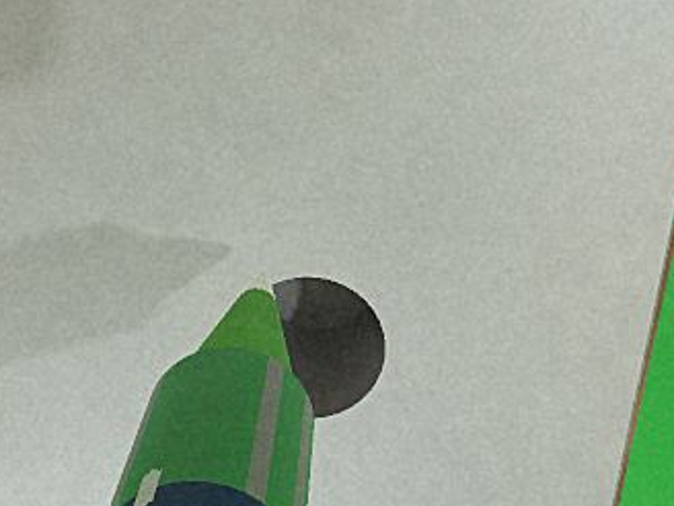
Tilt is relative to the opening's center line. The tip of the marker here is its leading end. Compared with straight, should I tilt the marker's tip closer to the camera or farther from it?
Farther from the camera.

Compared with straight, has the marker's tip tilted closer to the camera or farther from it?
Closer to the camera.

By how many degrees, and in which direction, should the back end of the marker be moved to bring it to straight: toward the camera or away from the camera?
2.0°, toward the camera

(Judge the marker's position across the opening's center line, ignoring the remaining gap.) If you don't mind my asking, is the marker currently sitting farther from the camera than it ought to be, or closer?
closer

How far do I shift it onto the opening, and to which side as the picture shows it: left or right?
7.3 mm to the right
